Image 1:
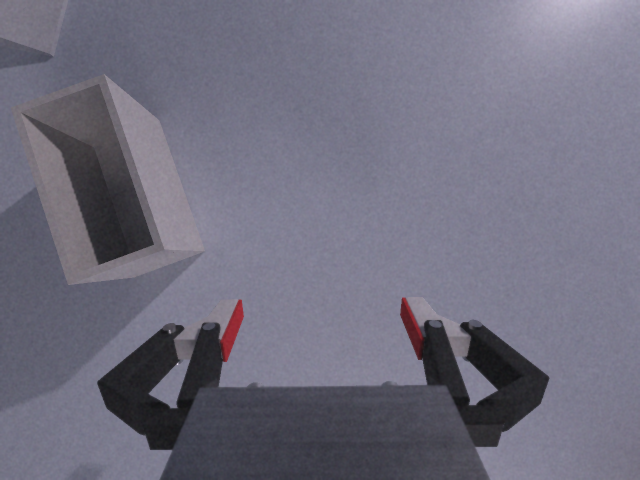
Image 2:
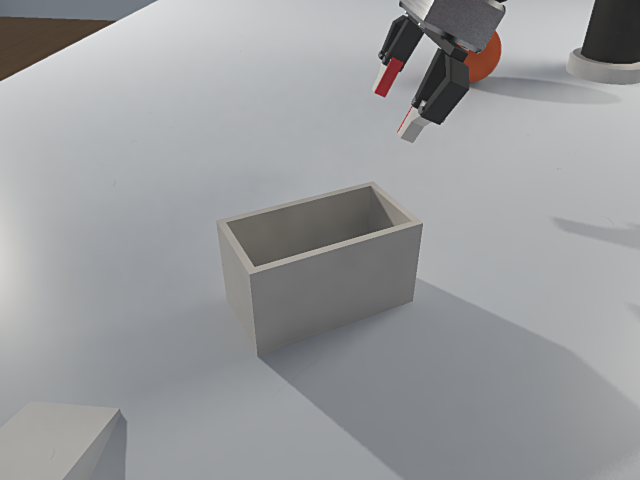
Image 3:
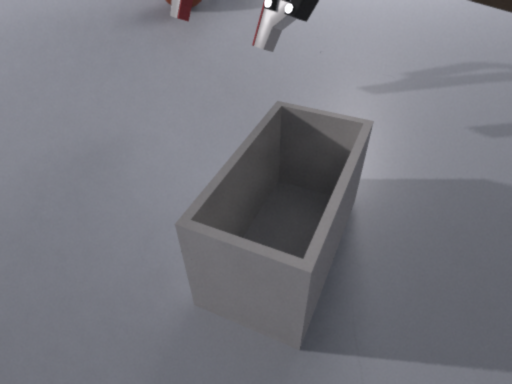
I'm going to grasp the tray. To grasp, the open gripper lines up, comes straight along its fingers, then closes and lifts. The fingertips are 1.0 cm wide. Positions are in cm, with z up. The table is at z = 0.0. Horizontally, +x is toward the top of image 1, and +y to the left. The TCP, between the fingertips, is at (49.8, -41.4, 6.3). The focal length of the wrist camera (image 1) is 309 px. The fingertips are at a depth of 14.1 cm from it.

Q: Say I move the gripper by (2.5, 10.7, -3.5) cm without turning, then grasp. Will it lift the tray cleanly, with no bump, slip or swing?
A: Yes

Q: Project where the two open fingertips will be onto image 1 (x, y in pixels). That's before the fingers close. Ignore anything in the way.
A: (73, 253) and (198, 252)
